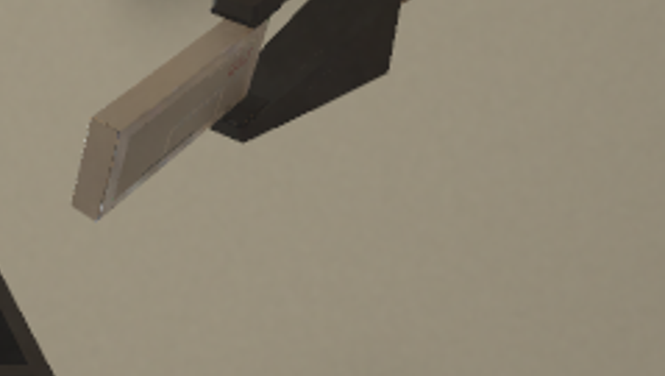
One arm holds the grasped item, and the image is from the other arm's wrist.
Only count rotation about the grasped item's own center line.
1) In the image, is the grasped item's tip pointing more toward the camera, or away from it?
toward
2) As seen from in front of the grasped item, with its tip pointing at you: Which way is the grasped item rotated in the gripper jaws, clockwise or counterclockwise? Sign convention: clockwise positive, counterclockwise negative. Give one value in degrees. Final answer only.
9
